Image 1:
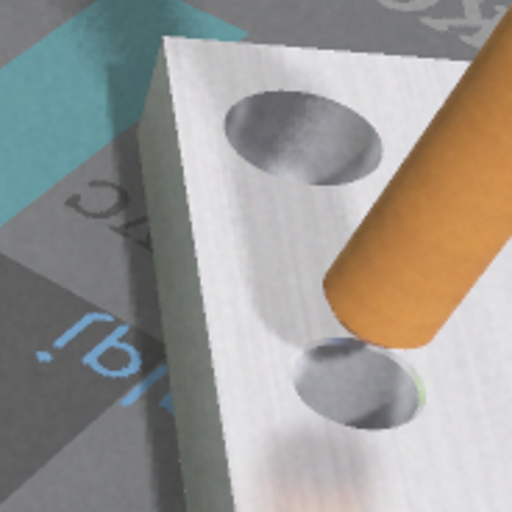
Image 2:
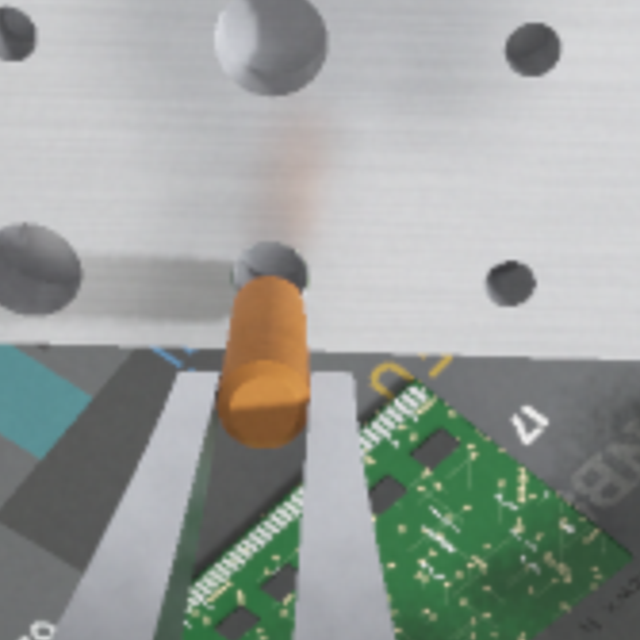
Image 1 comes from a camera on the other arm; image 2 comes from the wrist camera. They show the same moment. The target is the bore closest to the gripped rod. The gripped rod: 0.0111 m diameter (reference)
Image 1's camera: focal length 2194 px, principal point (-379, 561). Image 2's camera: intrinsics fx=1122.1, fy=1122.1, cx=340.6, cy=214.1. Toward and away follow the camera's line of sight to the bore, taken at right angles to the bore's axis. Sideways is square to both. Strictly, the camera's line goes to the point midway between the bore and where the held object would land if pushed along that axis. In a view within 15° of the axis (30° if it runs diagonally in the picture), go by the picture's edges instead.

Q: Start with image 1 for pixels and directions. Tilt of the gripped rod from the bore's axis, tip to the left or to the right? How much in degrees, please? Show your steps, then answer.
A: Tip at (371, 316)
20 mm back along its center line: (491, 152)
If it were straight, that would be at (442, 136)
The difference has a component of 51.3 px to the right
At about 12.42 px/mm, that's 51.3 / 12.42 = 4.1 mm
Its rear end leans asin(4.1 / 20) = 12° that way, so its tip points to the left
Answer: left, 12°
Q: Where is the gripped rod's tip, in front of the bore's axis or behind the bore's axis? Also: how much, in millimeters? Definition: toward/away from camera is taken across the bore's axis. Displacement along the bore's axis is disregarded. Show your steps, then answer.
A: Image 1: tip at (371, 316), bore at (356, 382)
Image 2: tip at (269, 308), bore at (270, 277)
Let g be the gap along the axis, d the offset away from image 1's camera, and s the offset to the right in image 1
s ≈ -0.9 mm
In image 1 it looks 6.1 mm out along the axis: 0.78 g + 0.63 d = 6.1
In image 2 it looks 0.5 mm across the axis (right is positive): -0.97 d + 0.25 s = 0.5
Solving: g = 8.4 mm, d = -0.7 mm
Answer: in front, 0.7 mm
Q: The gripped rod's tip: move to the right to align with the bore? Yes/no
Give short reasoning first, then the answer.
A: Tip at (371, 316), bore at (356, 382)
Gap along the axis ≈ 8.5 mm
Pushed straight in, it lands at (344, 384)
Its miss has a component of 10.2 px to the left
Scale that way ≈ 11.09 px/mm
Offset = 10.2 / 11.09 = 0.9 mm
Answer: yes
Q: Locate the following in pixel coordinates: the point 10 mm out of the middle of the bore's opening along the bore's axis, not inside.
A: (388, 301)
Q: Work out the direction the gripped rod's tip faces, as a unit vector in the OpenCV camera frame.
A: [-0.24, 0.61, 0.76]
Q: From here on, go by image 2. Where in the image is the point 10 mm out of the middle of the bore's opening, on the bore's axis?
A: (266, 306)
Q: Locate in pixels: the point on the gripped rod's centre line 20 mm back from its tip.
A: (267, 349)
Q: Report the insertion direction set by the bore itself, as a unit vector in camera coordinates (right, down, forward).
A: [0.01, -0.39, 0.92]
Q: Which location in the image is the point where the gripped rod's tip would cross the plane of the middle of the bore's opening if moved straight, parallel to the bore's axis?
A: (272, 283)
